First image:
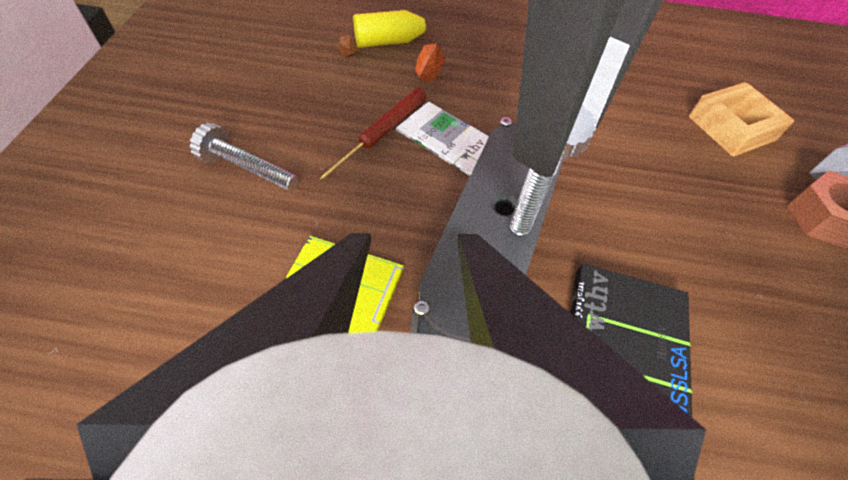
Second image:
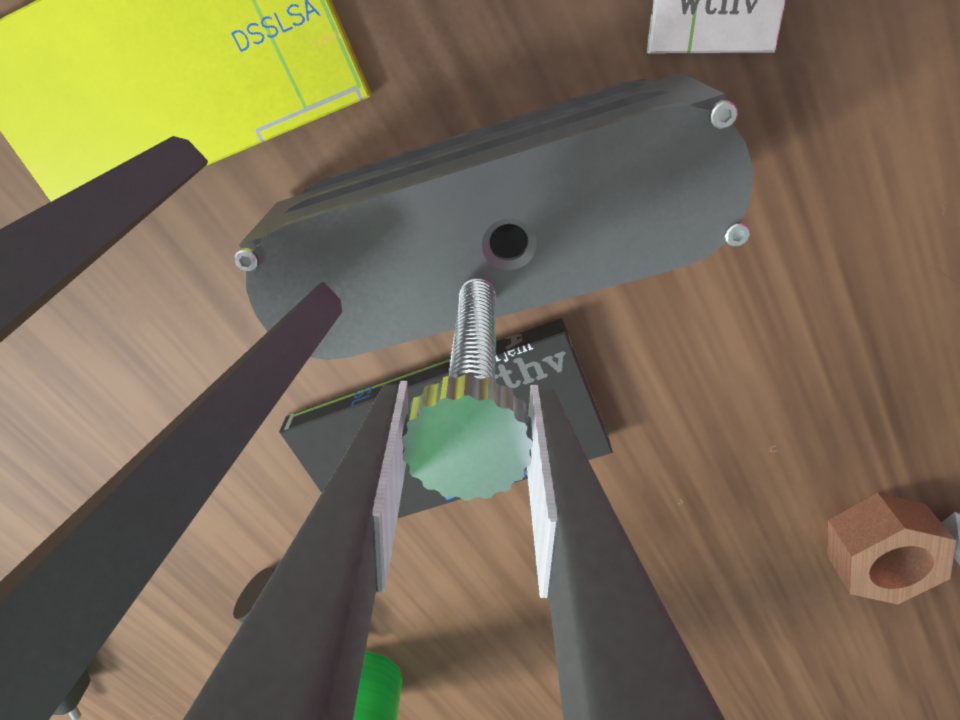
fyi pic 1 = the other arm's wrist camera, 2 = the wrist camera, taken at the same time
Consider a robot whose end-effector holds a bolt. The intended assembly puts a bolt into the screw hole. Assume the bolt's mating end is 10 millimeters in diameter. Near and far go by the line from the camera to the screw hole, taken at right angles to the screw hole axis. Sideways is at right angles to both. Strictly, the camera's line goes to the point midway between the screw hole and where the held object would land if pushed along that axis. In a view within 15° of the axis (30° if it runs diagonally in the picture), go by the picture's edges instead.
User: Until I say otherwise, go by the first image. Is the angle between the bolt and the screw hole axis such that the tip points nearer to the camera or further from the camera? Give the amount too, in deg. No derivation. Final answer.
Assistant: further, 1 degree

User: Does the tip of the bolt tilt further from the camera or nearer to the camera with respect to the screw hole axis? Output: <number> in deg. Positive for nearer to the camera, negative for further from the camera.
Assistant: -1

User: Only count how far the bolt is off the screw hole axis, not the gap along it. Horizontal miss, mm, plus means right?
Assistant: 10 mm

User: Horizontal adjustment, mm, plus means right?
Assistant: -10 mm

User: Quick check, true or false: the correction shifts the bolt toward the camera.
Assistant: False

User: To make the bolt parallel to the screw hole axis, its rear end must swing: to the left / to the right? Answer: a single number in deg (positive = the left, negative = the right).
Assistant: 0
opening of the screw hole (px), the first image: [505, 205]
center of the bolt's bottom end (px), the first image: [520, 226]
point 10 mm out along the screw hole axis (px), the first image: [509, 192]
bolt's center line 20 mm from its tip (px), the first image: [530, 200]
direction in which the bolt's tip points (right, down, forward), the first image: [-0.04, 0.54, 0.84]
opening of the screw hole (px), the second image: [509, 244]
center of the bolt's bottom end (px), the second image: [477, 294]
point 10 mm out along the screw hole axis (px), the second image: [510, 259]
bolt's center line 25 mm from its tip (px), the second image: [474, 340]
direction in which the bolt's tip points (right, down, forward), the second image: [0.04, -0.51, 0.86]
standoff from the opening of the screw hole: 2 mm
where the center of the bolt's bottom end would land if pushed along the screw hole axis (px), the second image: [477, 290]
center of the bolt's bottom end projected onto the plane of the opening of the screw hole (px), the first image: [518, 230]

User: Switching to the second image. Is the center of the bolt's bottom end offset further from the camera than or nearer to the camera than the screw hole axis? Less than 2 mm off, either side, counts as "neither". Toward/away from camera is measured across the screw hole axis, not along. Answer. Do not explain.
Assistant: further

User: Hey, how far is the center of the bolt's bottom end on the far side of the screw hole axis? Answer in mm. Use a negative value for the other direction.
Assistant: 13
